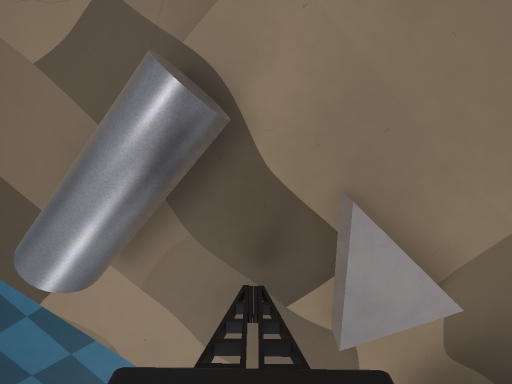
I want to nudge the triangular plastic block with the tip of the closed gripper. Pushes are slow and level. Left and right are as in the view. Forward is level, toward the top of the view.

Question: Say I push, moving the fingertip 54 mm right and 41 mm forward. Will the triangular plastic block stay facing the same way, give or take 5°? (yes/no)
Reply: no

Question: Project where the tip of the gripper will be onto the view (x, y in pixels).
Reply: (369, 216)

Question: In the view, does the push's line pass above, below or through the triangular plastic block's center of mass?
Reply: Above it

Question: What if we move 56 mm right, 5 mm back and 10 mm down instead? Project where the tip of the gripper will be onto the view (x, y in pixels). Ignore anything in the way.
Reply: (354, 284)
